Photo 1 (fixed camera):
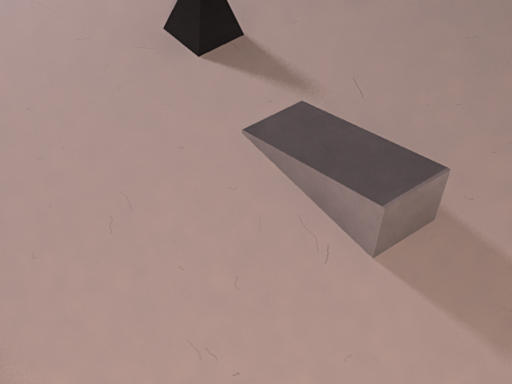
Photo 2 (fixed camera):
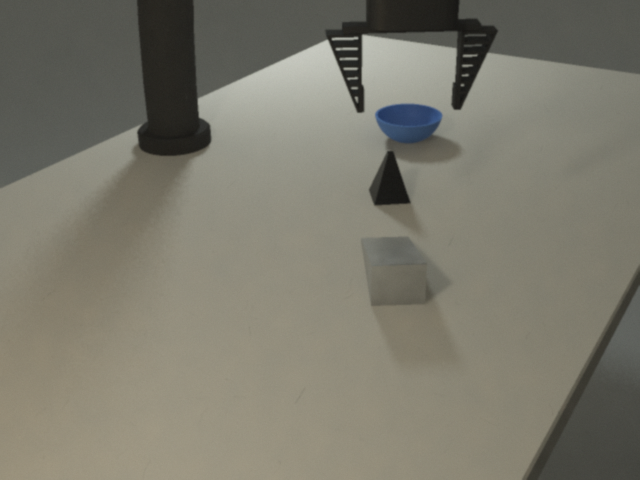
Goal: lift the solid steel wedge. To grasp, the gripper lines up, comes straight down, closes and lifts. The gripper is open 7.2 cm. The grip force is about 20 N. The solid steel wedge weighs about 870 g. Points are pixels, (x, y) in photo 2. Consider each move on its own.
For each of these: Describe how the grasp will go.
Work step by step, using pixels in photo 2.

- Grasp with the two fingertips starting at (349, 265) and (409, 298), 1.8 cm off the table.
Way in: clear.
The fingers overlap it by 2.1 cm from their tips.
They meet a corner or a slope.
That's too steep for friction to hold.
Answer: It slips out as the fingers close.

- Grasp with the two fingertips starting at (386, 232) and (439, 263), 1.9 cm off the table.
Way in: clear.
The fingers overlap it by 0.5 cm from their tips.
They meet a corner or a slope.
That's too steep for friction to hold.
Answer: It slips out of the fingers as they lift.

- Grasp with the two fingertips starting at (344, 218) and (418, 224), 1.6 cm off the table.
Way in: clear.
Between the pads: nothing. They close 1.2 cm short of it.
Answer: The fingers miss it, and close on air.

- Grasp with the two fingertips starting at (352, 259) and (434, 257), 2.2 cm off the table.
Way in: clear.
The fingers overlap it by 0.7 cm from their tips.
Width at the pads: 4.5 cm
Once gripped, the pads press on it head-on.
Weight: about 870 g
Center of mass: (393, 266), 0.0 cm horizontally from the middle of where it's gripped
The pads can hold that.
Answer: It's held firmly, and lifts cleanly.

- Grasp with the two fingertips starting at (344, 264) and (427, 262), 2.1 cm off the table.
Way in: clear.
The fingers overlap it by 1.0 cm from their tips.
Width at the pads: 4.5 cm
Once gripped, the pads press on it head-on.
Weight: about 870 g
Center of mass: (393, 266), 0.7 cm horizontally from the middle of where it's gripped
The pads can hold that.
Answer: It's held firmly, and lifts cleanly.
